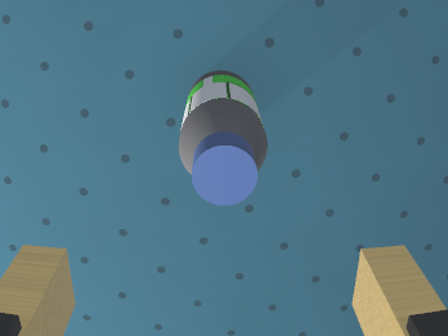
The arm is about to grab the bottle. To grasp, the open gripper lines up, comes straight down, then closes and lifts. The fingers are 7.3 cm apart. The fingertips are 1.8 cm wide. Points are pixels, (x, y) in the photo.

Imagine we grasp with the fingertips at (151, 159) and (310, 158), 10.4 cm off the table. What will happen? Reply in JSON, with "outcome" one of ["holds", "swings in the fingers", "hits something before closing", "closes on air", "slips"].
{"outcome": "holds"}
